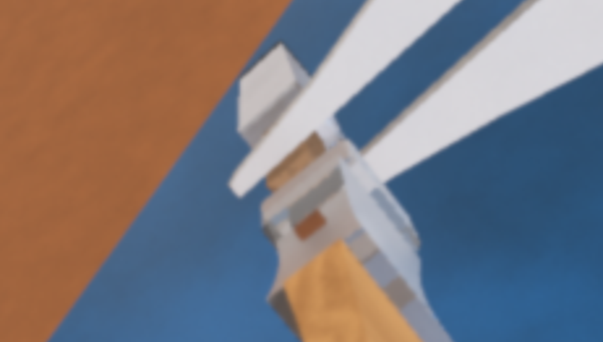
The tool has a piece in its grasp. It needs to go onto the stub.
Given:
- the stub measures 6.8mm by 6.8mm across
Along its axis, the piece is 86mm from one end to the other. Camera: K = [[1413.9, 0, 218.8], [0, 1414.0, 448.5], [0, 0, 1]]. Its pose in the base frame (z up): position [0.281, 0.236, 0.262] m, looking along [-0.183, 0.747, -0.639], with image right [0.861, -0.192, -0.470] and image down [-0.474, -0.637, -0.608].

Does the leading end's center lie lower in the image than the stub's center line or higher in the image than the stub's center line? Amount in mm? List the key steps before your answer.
Leading end at (335, 213), stub at (305, 189)
Gap along the axis ≈ 27.1 mm
Pushed straight on, it lands at (322, 174)
Its miss has a component of 14.9 px toward the top of the picture
Scale that way ≈ 8.07 px/mm
Offset = 14.9 / 8.07 = 1.8 mm
Answer: higher, 1.8 mm
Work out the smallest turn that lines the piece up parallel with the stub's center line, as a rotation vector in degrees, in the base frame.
[-2, 1, 1]
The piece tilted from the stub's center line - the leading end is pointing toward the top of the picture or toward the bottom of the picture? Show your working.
Leading end at (335, 213)
30 mm back along its center line: (355, 290)
If it were straight, that would be at (356, 274)
The difference has a component of 16.3 px toward the bottom of the picture
At about 11.36 px/mm, that's 16.3 / 11.36 = 1.4 mm
Its rear end leans asin(1.4 / 30) = 3° that way, so its leading end points toward the top of the picture
Answer: up
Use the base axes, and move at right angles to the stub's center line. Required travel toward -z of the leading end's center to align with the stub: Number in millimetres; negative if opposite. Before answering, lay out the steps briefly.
Move to the right ≈ -2.1 mm, along [0.86, -0.21, -0.46]
Move toward the bottom of the picture ≈ 1.8 mm, along [-0.51, -0.35, -0.79]
z: -2.1 × -0.46 + 1.8 × -0.79 = -0.5 mm
Answer: 0.5
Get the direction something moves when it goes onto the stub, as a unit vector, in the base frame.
[0.00, 0.91, -0.41]
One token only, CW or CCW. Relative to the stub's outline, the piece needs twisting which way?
CCW
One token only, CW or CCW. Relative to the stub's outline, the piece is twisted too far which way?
CW
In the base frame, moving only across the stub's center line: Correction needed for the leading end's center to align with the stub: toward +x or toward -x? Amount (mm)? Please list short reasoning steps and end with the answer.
Move to the right ≈ -2.1 mm, along [0.86, -0.21, -0.46]
Move toward the bottom of the picture ≈ 1.8 mm, along [-0.51, -0.35, -0.79]
x: -2.1 × 0.86 + 1.8 × -0.51 = -2.7 mm
Answer: -x, 2.7 mm
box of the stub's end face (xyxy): [280, 165, 329, 214]
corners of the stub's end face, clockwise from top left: (280, 188), (307, 165), (329, 191), (303, 214)
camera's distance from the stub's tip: 18.0 cm
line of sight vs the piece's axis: 13°
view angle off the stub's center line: 9°
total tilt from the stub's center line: 3°
